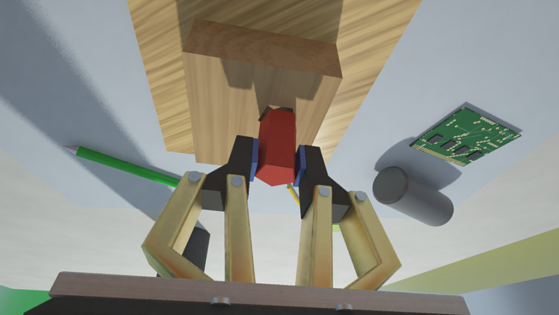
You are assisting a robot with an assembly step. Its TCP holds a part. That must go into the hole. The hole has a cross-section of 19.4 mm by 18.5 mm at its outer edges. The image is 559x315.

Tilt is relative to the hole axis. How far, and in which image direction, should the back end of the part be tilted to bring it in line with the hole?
2° to the right

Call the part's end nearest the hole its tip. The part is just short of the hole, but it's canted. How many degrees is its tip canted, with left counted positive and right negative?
-2°

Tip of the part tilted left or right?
Right

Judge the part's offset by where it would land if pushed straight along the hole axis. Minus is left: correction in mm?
-1 mm

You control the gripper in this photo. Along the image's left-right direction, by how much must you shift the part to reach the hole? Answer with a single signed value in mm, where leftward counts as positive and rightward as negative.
+1 mm
